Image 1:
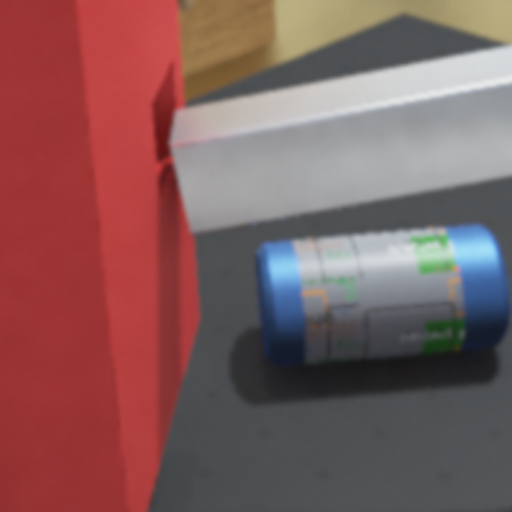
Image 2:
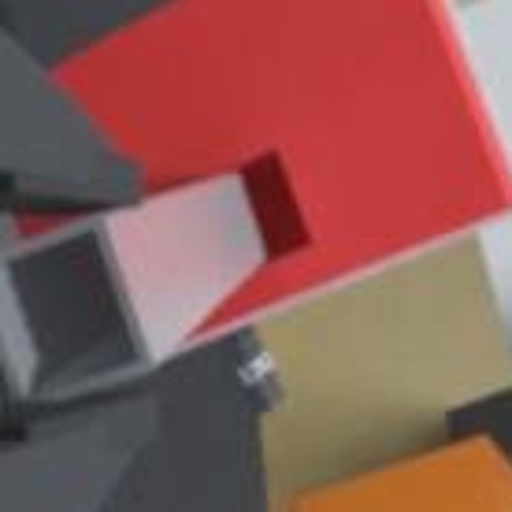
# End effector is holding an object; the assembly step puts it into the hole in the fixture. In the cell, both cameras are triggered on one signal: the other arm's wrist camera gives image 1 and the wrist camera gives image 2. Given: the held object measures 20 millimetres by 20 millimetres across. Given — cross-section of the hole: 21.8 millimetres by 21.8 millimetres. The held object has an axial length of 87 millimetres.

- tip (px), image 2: [208, 230]
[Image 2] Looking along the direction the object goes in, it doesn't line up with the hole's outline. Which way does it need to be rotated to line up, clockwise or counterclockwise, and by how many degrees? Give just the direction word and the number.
counterclockwise 5
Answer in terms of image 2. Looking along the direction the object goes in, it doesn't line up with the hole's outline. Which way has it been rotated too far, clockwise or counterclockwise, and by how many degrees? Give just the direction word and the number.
clockwise 5
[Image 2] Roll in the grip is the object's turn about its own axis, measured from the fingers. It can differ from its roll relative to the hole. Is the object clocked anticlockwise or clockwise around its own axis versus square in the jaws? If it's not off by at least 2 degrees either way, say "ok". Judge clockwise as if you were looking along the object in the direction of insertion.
anticlockwise
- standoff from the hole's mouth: 3 mm
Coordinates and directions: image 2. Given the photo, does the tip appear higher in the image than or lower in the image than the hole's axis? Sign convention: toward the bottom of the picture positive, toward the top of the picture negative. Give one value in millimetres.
2
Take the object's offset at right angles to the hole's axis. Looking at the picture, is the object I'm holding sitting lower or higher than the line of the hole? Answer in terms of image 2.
lower
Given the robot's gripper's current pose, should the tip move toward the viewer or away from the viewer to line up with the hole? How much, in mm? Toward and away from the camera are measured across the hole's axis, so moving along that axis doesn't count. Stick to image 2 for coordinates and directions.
toward, 9 mm
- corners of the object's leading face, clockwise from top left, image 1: [176, 108], [196, 196], [192, 238], [170, 143]
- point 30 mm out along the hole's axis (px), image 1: [318, 133]
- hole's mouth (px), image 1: [166, 130]
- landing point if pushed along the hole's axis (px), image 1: [169, 171]
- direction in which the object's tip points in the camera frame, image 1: [-0.98, 0.19, 0.08]
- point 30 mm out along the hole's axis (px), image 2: [190, 219]
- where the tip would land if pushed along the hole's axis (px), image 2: [214, 230]
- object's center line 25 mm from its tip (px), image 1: [306, 148]
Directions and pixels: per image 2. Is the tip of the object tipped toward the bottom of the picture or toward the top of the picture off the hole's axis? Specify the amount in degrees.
up, 5 degrees
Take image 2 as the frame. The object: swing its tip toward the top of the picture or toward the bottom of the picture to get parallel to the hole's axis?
down
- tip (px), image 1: [184, 171]
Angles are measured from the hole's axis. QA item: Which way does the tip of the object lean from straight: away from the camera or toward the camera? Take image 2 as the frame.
The tip leans 11° away from the camera.
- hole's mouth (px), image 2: [250, 215]
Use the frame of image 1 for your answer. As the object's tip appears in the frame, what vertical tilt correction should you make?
Tip tilted up
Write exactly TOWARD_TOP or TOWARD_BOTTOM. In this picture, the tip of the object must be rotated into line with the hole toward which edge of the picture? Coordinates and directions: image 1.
TOWARD_TOP
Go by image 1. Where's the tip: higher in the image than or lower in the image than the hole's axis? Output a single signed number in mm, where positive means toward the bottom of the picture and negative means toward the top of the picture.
8
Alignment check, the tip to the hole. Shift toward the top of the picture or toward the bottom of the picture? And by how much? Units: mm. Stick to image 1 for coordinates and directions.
up, 8 mm
